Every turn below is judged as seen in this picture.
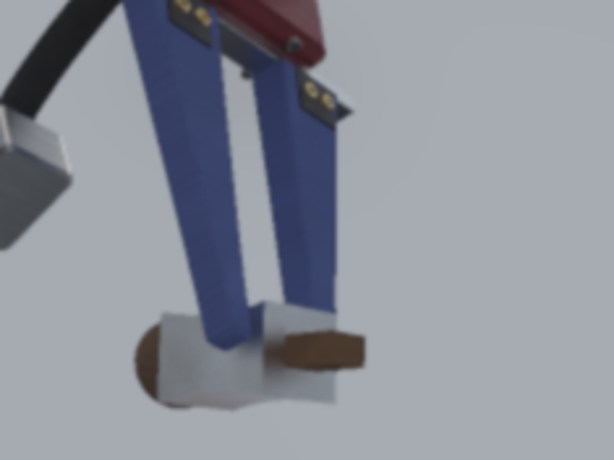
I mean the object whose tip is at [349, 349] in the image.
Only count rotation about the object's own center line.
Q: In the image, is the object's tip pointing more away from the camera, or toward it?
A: toward
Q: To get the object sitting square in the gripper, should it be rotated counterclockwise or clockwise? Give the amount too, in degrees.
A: clockwise, 12°
